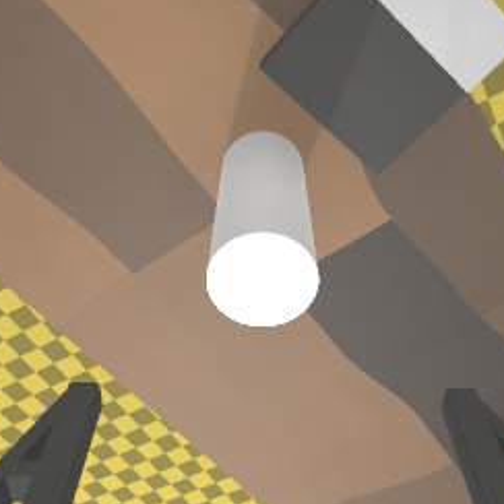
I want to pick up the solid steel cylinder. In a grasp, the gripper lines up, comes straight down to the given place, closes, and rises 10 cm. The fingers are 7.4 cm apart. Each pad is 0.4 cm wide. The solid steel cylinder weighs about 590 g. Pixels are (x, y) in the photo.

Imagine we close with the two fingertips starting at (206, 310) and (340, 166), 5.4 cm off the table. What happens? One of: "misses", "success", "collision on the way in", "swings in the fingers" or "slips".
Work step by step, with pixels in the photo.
Way in: clear.
The fingers overlap it by 3.1 cm from their tips.
Width at the pads: 3.3 cm
Once gripped, the pads press on it about 10° from head-on.
Weight: about 590 g
Center of mass: (262, 216), 0.5 cm horizontally from the middle of where it's gripped
The pads can hold that.
Answer: success
